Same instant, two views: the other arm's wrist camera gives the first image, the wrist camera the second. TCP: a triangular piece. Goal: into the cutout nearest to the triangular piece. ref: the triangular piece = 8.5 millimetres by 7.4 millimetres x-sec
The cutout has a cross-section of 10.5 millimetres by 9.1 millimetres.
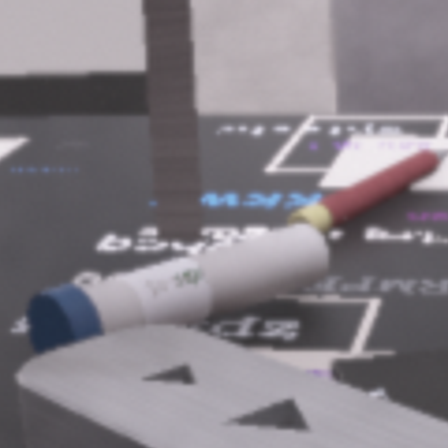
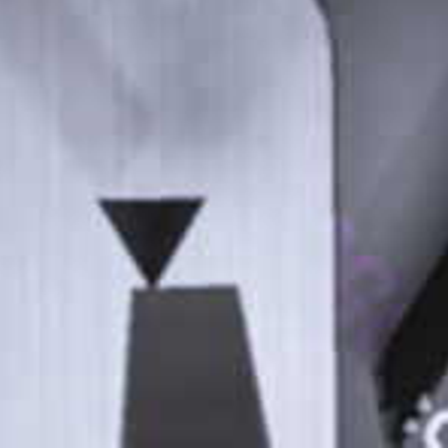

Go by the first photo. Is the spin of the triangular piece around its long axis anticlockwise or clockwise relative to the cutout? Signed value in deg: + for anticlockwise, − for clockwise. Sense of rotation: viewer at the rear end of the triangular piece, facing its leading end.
0
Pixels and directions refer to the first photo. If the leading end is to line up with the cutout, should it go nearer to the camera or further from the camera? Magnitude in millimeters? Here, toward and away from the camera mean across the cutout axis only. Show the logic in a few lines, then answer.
The first photo: leading end at [186, 240], cutout at [175, 375]
The second photo: leading end at [184, 316], cutout at [151, 230]
Let g be the gap along the axis, d the offset away from the first photo's camera, and s the offset to the right in the first photo
s ≈ 3.4 mm
In the first photo it looks 22.2 mm out along the axis: 0.93 g + 0.36 d = 22.2
In the second photo it looks 5.8 mm out along the axis: 0.29 g - 0.88 d + 0.38 s = 5.8
Solving: g = 22.9 mm, d = 2.4 mm
Answer: 2.4 mm nearer
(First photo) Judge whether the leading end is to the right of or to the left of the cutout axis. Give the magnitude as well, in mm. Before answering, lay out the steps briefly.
Leading end at [186, 240], cutout at [175, 375]
Gap along the axis ≈ 22.9 mm
Pushed straight in, it lands at [194, 369]
Its miss has a component of 20.0 px to the right
Scale that way ≈ 5.89 px/mm
Offset = 20.0 / 5.89 = 3.4 mm
Answer: 3.4 mm right
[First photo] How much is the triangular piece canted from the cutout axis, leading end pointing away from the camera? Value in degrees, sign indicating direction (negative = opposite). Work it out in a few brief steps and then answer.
If it were straight, the triangular piece would be seen about 74° from end-on
It's seen about 80° from end-on
Its rear end leans 80 - 74 = 6° further from the camera, so its leading end points nearer to the camera
Answer: -6
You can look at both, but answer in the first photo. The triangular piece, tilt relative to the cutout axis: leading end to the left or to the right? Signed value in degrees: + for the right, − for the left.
0
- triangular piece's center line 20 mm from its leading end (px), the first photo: [179, 120]
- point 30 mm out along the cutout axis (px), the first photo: [163, 203]
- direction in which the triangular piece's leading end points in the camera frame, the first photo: [0.05, 0.96, 0.29]
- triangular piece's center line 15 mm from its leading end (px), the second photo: [188, 373]
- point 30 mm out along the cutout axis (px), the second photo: [125, 348]
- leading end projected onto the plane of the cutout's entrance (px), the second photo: [196, 231]
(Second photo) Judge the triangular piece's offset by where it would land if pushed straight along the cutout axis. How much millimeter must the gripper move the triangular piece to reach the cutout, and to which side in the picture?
4.1 mm to the left
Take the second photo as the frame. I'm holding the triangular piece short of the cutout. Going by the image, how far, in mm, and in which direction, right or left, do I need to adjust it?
4.1 mm, left
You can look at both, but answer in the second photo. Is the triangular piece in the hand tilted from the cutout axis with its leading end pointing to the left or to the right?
left
